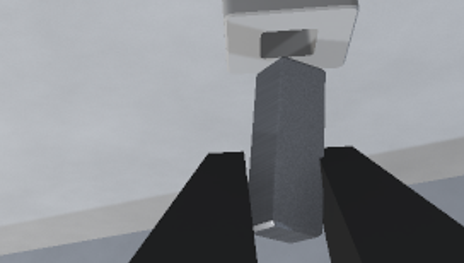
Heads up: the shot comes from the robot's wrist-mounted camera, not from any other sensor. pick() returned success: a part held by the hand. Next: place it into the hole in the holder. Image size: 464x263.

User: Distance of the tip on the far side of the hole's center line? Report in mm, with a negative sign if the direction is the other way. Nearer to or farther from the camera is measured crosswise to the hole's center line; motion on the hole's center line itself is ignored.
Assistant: 3.0
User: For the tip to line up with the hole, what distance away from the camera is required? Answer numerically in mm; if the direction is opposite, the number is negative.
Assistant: -3.0
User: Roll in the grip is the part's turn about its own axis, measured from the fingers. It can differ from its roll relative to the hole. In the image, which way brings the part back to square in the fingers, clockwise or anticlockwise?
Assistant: anticlockwise
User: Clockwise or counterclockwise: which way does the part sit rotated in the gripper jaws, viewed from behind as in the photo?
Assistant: Clockwise
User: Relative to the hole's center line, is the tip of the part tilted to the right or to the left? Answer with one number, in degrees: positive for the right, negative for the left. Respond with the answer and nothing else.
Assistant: 9
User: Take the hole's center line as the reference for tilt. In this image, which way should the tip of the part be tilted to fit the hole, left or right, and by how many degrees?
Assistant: Left, 9 degrees
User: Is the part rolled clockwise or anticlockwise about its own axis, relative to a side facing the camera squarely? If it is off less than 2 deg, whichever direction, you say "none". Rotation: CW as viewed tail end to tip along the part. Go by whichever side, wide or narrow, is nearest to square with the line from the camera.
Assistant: clockwise
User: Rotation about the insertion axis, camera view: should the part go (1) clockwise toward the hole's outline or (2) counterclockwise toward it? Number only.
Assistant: 2
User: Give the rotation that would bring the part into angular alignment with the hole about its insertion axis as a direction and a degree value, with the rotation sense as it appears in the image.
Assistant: anticlockwise 29 deg
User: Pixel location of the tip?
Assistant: x=290, y=70
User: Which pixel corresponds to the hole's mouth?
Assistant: x=288, y=44
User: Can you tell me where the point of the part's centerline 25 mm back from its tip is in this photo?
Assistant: x=283, y=213
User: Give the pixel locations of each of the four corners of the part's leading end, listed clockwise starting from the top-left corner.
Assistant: x=260, y=72, x=283, y=56, x=321, y=68, x=297, y=83
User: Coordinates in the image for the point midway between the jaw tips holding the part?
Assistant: x=279, y=166
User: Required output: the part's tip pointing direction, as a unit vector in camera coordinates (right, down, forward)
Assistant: [0.14, -0.87, 0.47]
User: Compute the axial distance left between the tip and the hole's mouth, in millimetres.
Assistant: 3.5 mm
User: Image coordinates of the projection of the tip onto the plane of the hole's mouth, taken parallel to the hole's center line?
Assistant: x=288, y=52
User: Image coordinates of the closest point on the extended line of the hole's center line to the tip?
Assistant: x=290, y=62
